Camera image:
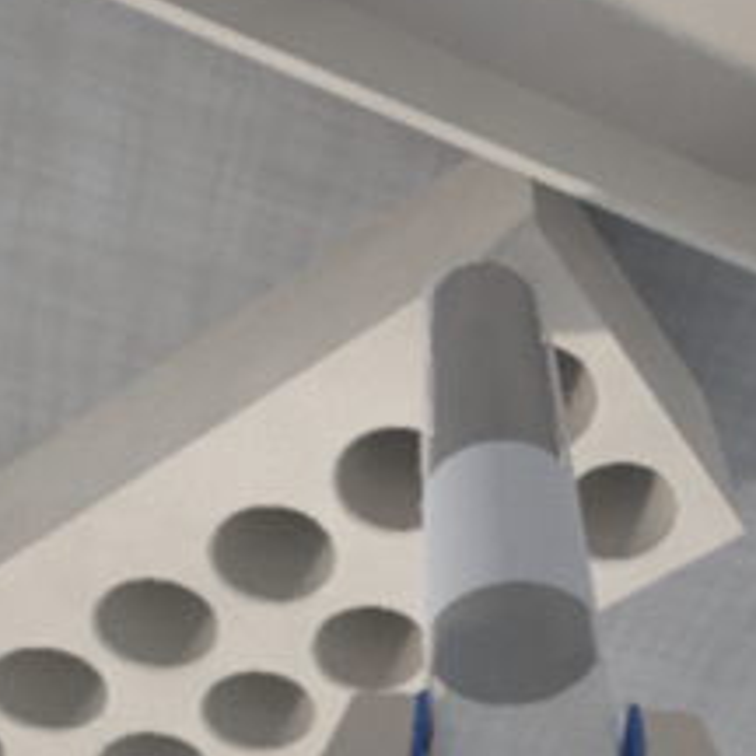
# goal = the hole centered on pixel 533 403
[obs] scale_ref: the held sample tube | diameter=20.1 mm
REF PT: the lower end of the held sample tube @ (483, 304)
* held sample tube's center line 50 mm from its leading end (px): (500, 497)
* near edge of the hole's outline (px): (531, 345)
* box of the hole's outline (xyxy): [468, 345, 598, 458]
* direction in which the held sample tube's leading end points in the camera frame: [-0.12, -0.66, 0.74]
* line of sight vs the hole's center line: 30 deg
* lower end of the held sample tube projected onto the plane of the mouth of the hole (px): (483, 284)
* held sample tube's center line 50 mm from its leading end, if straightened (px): (486, 473)
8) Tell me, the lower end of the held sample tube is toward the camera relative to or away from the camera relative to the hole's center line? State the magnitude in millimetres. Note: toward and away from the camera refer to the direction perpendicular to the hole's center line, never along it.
toward, 23 mm
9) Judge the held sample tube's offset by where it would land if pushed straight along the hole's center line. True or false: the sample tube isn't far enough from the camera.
True
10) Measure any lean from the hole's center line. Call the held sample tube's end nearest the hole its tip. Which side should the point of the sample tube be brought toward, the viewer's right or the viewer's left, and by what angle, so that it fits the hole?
The viewer's right, 2°
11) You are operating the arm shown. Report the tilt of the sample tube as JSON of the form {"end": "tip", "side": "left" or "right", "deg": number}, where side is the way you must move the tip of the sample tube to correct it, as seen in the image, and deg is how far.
{"end": "tip", "side": "right", "deg": 2}
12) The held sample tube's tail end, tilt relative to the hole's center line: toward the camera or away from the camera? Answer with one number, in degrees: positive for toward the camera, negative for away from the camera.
-5
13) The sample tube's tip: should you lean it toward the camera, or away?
away
